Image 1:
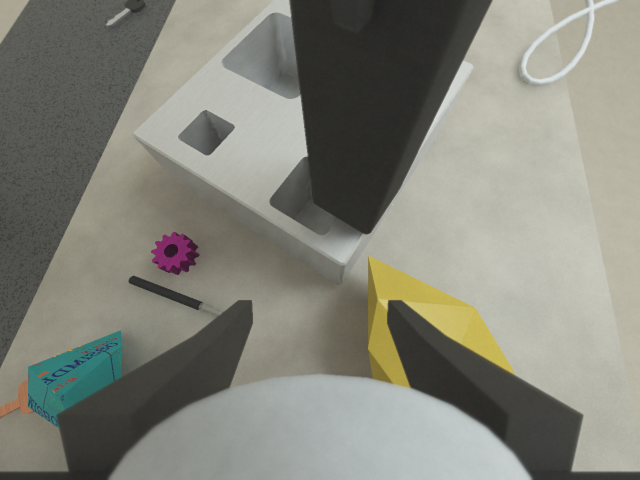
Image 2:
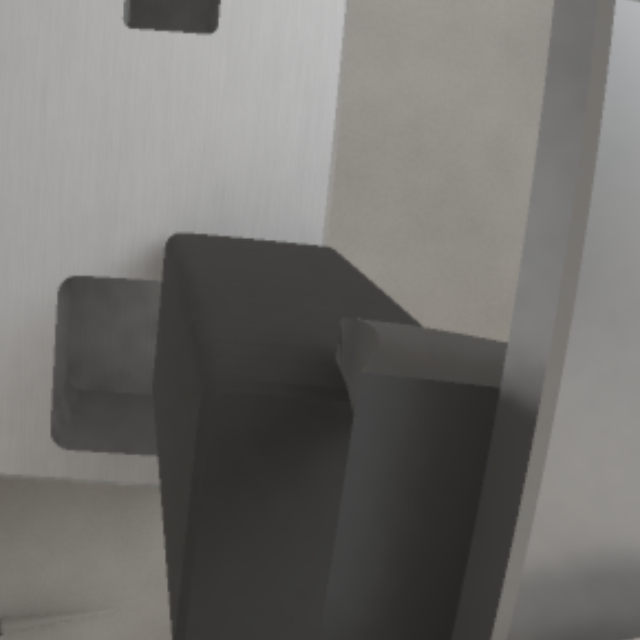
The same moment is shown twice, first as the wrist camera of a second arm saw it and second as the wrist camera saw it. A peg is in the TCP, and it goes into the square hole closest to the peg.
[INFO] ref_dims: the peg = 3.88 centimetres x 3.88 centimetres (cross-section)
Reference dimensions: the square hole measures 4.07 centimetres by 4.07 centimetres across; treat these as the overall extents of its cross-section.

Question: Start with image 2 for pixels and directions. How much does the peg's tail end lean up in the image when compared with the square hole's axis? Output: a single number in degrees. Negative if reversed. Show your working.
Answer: Tip at (245, 324)
50 mm back along its center line: (273, 384)
If it were straight, that would be at (268, 378)
The difference has a component of 6.1 px down in the image
At about 5.41 px/mm, that's 6.1 / 5.41 = 1.1 mm
Its tail end leans asin(1.1 / 50) = 1° that way, so its tip points up in the image
So: -1
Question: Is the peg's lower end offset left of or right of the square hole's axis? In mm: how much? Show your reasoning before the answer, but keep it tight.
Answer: Tip at (245, 324), square hole at (143, 369)
Gap along the axis ≈ 1.7 mm
Pushed straight in, it lands at (244, 322)
Its miss has a component of 100.6 px right
Scale that way ≈ 4.46 px/mm
Offset = 100.6 / 4.46 = 22.6 mm
So: 22.6 mm right
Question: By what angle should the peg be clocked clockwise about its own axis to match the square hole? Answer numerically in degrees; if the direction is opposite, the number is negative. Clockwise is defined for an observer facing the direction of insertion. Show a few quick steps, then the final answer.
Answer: Across its tip, its midline runs from (163, 317) to (325, 331)
Matched to the square hole, that would run from (163, 318) to (325, 330)
So it's rolled about 1° clockwise
So: -1
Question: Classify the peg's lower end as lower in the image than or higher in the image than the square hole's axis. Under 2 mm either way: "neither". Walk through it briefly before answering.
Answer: Tip at (245, 324), square hole at (143, 369)
Gap along the axis ≈ 1.7 mm
Pushed straight in, it lands at (244, 322)
Its miss has a component of 47.0 px up in the image
Scale that way ≈ 4.35 px/mm
Offset = 47.0 / 4.35 = 10.8 mm
So: higher
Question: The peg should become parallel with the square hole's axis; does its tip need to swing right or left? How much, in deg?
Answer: 1 degree right
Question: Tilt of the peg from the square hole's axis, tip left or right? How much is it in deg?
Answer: 1 degree left
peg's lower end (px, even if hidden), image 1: (356, 193)
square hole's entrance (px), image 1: (314, 193)
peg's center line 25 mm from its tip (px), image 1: (361, 170)
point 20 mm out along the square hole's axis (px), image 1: (312, 174)
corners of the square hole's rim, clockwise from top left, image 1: (305, 154), (361, 184), (324, 238), (266, 203)
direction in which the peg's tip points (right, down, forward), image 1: [0.03, 0.32, 0.95]
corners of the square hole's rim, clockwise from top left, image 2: (58, 274), (242, 287), (225, 461), (49, 449)
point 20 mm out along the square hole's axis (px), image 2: (143, 391)
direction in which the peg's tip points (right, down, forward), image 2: [-0.02, -0.39, 0.92]
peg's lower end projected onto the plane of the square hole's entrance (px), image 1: (356, 195)
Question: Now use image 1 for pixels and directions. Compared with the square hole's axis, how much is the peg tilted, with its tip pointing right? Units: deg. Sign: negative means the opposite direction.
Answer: 0
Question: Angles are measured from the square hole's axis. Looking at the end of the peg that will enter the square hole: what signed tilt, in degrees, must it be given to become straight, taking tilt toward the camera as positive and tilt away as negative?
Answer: 2°
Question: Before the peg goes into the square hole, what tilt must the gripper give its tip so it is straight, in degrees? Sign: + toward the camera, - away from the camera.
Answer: +2°
